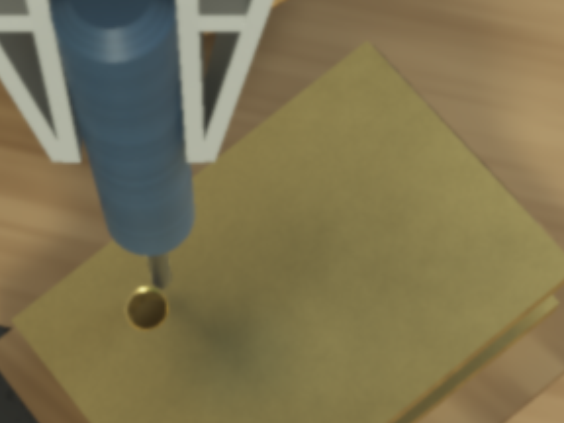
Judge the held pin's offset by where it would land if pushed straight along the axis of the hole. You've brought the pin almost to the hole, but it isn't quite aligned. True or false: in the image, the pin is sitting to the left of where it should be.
False
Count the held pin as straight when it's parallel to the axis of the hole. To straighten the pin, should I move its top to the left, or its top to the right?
Top to the left
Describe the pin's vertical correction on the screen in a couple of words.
Move it down
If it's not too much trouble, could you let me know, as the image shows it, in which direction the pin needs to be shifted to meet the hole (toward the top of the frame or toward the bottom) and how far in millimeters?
Toward the bottom of the frame, 2.3 mm
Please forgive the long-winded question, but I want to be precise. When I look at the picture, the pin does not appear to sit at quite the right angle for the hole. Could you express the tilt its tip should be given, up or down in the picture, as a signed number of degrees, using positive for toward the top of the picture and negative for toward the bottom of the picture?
+3°
